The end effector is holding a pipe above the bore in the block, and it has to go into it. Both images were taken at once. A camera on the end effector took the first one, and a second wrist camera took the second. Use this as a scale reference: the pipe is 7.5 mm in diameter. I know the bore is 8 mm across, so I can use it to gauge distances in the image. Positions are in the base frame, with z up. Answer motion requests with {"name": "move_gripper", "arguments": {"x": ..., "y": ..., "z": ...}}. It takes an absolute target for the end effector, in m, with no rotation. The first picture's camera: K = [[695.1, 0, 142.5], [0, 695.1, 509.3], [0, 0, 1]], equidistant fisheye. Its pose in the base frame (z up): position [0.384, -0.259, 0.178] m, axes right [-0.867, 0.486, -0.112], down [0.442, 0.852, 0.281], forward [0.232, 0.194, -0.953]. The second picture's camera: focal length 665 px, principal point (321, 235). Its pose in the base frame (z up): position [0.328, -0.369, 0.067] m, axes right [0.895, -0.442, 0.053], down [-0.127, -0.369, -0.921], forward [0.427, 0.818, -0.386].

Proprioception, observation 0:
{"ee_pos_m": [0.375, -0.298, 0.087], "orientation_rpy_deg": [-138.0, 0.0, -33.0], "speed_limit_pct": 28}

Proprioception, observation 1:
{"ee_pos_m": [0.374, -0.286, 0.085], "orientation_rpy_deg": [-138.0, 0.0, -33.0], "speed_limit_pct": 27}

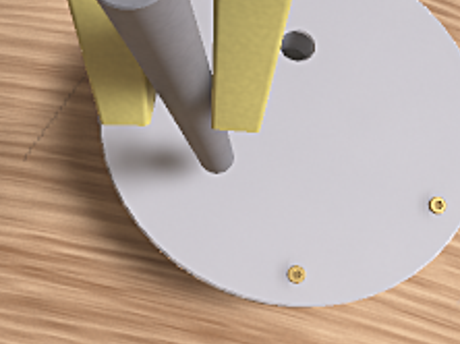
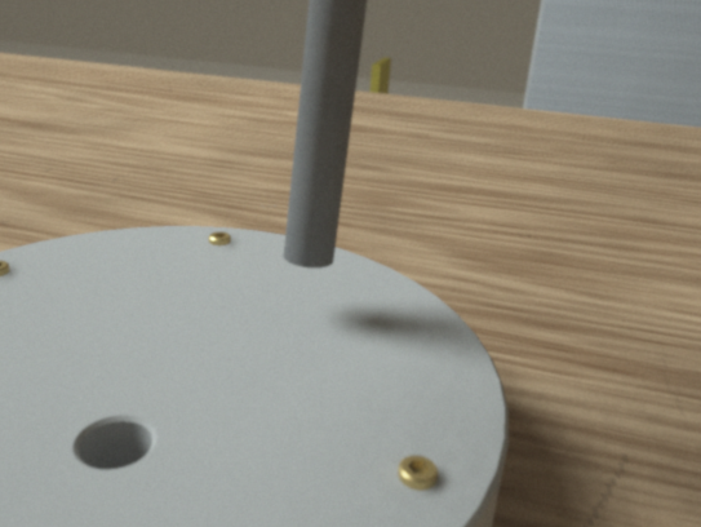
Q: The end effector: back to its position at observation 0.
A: {"name": "move_gripper", "arguments": {"x": 0.375, "y": -0.298, "z": 0.087}}
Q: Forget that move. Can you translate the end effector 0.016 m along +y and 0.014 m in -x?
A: {"name": "move_gripper", "arguments": {"x": 0.360, "y": -0.270, "z": 0.085}}
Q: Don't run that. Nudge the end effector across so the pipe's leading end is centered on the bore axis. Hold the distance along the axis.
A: {"name": "move_gripper", "arguments": {"x": 0.342, "y": -0.304, "z": 0.085}}
